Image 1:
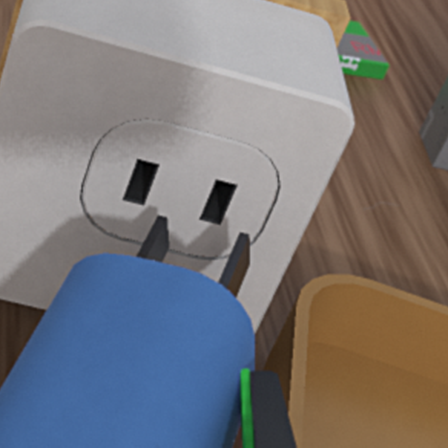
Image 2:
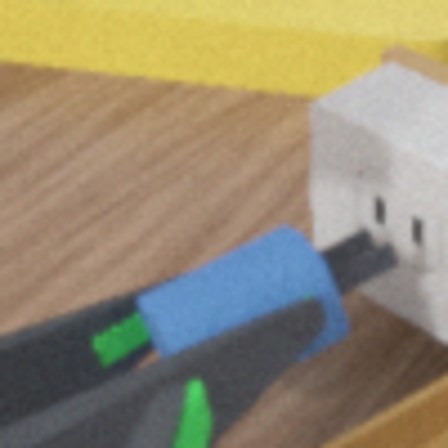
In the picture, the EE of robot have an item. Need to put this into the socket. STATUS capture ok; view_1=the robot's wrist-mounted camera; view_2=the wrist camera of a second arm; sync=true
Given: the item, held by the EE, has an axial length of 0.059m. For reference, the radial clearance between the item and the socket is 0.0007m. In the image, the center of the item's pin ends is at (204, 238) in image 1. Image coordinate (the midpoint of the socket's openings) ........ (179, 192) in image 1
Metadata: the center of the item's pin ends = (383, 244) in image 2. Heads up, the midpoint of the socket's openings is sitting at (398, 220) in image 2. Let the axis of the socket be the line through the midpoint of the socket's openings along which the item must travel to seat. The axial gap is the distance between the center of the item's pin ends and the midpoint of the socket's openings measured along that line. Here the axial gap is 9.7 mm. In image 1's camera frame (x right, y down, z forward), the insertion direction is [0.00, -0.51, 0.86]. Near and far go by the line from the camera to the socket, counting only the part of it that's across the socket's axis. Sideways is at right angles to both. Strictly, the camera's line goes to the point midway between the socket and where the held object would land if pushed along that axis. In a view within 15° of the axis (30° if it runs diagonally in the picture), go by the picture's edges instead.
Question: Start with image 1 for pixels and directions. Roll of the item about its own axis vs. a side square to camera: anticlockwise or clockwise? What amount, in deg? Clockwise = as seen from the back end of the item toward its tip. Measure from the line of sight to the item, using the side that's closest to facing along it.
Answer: anticlockwise, 19.5°

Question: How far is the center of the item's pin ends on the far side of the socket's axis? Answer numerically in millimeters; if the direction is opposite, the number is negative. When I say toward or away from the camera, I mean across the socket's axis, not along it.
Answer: 1.2

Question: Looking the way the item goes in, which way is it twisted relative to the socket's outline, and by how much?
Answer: Counterclockwise, 19.4°

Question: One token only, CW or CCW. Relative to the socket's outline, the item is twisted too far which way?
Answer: CCW

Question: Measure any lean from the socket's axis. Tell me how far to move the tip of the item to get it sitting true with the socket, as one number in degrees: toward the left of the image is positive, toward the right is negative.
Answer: 19.1°

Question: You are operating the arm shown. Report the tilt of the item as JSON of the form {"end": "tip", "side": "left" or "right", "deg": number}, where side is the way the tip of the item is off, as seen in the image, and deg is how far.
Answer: {"end": "tip", "side": "right", "deg": 19.1}

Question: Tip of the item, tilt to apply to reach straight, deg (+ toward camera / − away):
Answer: -5.3°

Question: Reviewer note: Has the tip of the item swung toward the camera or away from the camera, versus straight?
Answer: The tip has swung 5.3° toward the camera.
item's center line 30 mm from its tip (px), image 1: (131, 396)
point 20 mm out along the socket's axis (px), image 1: (179, 278)
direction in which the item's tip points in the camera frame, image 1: [0.33, -0.56, 0.76]
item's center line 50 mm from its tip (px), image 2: (201, 339)
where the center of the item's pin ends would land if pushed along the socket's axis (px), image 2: (410, 227)
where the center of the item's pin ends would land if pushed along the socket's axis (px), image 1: (203, 198)

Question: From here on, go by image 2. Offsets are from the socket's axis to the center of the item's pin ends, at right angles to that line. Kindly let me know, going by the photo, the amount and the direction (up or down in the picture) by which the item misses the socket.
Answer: Down, 3.0 mm
